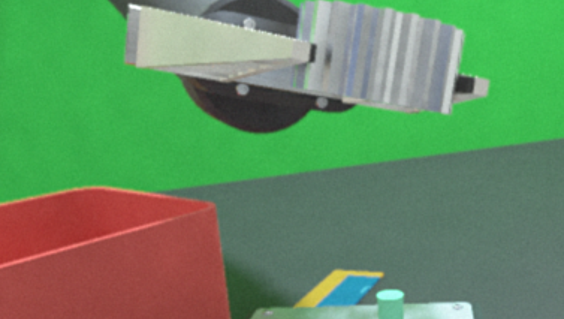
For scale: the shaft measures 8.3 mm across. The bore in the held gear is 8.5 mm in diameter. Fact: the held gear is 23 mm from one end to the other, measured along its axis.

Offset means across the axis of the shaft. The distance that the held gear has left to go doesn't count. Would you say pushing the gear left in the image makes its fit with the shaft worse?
Yes
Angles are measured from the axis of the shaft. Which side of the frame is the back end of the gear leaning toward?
Right
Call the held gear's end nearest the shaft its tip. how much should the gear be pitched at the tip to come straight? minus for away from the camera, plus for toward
-5°
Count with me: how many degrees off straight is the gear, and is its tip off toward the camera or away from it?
5 degrees, toward the camera.
